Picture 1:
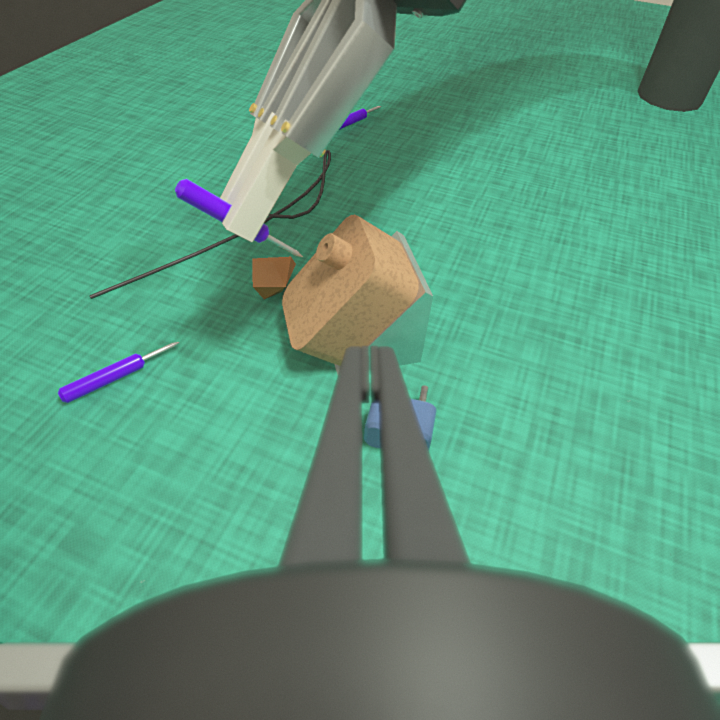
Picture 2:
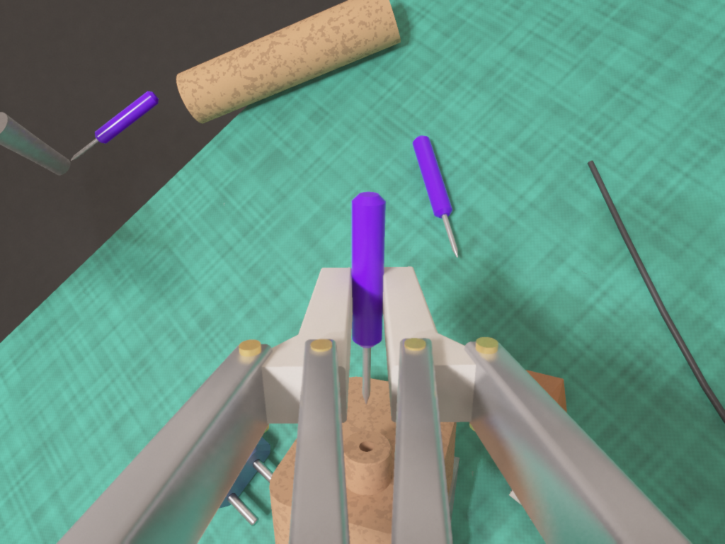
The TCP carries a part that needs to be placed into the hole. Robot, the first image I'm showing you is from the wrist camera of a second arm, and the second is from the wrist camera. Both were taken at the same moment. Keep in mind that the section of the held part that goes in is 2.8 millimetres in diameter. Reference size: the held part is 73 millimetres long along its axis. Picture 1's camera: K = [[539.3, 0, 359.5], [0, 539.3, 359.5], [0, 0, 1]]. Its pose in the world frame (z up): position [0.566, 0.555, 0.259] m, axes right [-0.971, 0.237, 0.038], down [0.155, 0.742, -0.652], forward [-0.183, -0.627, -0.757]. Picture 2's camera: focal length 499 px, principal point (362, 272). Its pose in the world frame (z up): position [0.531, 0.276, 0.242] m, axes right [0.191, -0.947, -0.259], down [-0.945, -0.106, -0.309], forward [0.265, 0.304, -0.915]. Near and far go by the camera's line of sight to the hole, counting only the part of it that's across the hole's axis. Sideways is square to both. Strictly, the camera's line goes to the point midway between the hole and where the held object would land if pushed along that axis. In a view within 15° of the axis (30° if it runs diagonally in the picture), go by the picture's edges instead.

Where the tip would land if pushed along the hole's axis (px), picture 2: (366, 425)
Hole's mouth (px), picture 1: (325, 247)
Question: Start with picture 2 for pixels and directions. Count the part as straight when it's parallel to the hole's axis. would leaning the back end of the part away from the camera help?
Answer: yes
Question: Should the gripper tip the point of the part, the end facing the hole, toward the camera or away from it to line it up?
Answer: Toward the camera
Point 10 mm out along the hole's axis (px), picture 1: (310, 239)
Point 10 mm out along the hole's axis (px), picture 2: (366, 421)
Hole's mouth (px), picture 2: (366, 446)
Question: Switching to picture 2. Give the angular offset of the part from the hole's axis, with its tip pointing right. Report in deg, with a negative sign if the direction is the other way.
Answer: -1.2
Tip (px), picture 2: (366, 403)
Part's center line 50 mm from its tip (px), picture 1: (221, 210)
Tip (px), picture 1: (302, 256)
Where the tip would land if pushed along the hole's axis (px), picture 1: (315, 263)
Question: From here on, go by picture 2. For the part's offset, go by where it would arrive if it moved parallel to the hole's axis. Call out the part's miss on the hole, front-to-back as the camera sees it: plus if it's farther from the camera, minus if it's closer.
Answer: +10.5 mm
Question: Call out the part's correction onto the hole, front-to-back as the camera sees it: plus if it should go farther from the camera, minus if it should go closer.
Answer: -10.5 mm
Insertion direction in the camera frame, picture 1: [0.73, 0.29, 0.62]
